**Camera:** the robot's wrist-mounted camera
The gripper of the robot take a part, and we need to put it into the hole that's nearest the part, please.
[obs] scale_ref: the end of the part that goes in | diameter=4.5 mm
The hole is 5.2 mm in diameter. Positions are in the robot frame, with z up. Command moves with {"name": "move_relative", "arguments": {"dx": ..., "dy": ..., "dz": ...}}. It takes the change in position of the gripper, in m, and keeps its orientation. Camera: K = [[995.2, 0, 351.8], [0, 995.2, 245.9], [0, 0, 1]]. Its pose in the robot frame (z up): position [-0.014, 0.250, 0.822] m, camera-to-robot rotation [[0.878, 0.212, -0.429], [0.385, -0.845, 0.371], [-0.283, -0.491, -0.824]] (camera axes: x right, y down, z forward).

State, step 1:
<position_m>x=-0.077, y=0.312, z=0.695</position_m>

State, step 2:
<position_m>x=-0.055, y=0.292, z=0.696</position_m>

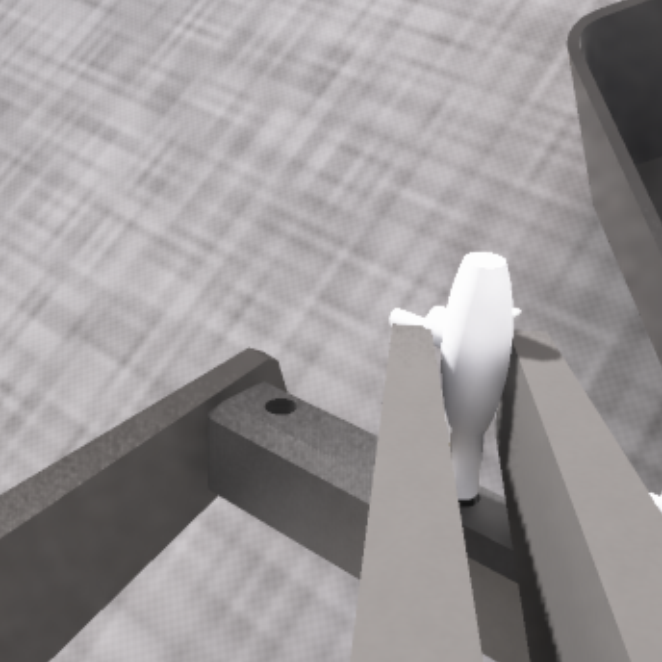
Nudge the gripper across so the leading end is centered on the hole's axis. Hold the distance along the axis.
{"name": "move_relative", "arguments": {"dx": 0.000, "dy": 0.000, "dz": 0.000}}
